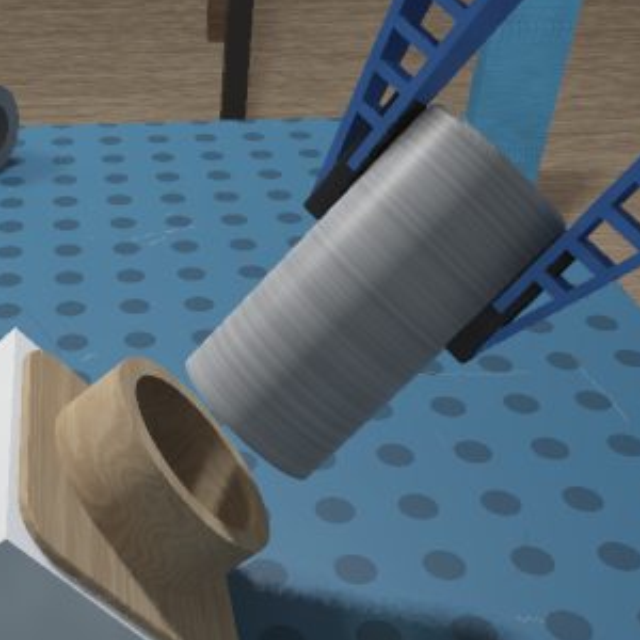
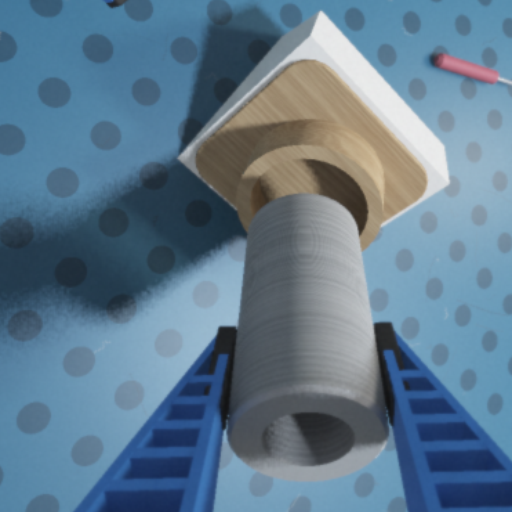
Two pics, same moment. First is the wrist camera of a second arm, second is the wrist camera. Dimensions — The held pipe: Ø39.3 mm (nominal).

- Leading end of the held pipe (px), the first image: [248, 417]
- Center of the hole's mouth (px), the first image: [197, 451]
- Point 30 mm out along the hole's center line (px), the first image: [300, 377]
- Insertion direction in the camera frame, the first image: [-0.75, 0.55, 0.38]
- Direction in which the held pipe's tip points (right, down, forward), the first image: [-0.66, 0.67, 0.34]
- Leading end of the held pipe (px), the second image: [302, 238]
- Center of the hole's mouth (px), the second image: [308, 210]
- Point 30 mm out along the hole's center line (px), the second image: [296, 263]
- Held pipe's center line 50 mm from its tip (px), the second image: [305, 353]
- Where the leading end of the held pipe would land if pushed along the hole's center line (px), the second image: [308, 215]
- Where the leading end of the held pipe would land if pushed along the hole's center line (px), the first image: [201, 451]

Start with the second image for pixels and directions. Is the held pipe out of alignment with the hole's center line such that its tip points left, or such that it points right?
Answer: Left

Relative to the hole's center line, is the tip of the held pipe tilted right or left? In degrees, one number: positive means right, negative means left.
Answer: -8.9

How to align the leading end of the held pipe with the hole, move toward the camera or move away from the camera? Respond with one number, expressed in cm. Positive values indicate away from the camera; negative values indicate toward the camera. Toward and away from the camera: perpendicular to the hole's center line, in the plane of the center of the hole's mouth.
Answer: -0.3

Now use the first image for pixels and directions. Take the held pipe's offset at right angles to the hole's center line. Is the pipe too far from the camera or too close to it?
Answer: Too far from the camera, by 2 mm.

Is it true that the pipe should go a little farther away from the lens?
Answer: No
